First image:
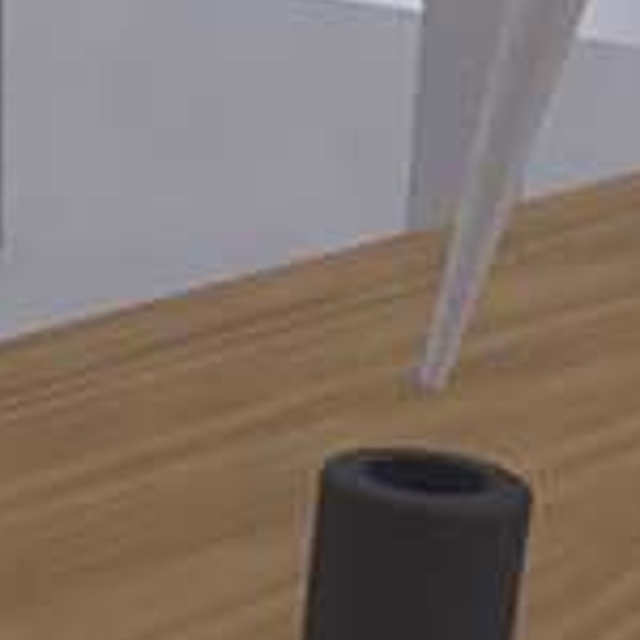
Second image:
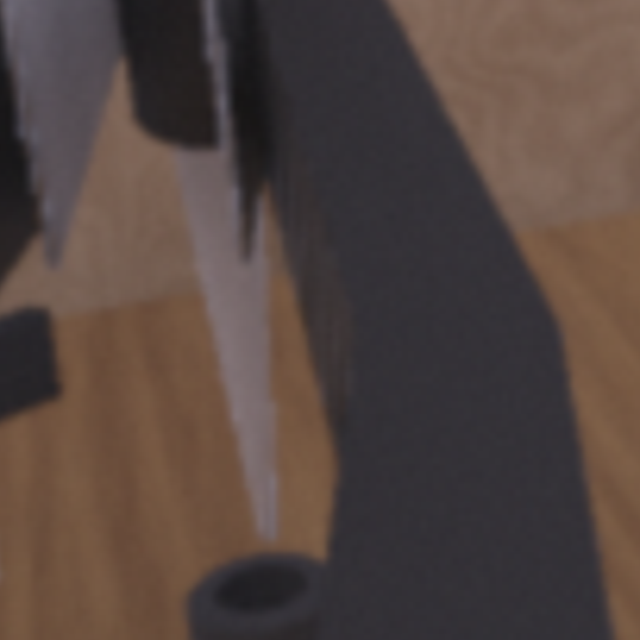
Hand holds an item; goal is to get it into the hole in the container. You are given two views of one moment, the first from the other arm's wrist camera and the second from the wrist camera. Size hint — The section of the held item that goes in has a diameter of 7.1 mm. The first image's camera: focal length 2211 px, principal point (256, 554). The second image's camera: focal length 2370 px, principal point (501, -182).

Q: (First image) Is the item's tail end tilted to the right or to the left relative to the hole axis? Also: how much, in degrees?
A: right, 10°
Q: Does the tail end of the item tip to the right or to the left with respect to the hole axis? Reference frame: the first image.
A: right
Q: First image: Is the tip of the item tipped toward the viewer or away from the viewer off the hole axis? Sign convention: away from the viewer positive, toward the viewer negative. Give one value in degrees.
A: -14
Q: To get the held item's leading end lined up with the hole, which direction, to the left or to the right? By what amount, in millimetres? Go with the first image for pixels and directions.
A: right, 0.5 mm
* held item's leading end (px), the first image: (430, 387)
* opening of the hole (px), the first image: (427, 476)
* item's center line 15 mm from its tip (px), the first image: (502, 151)
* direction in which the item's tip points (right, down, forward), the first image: [-0.29, 0.95, 0.09]
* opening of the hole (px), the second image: (260, 588)
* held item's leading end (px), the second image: (268, 535)
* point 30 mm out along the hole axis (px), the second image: (214, 261)
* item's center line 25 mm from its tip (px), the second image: (237, 305)
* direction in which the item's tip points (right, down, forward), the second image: [0.05, 0.88, 0.47]
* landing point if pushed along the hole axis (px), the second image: (276, 591)
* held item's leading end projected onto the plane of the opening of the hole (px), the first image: (420, 468)
